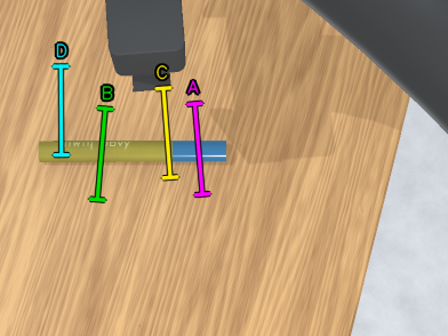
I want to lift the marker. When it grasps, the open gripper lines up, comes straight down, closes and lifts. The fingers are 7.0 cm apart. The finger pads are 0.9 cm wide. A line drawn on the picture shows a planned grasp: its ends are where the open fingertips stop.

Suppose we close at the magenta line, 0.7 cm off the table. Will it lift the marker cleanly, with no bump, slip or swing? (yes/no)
yes
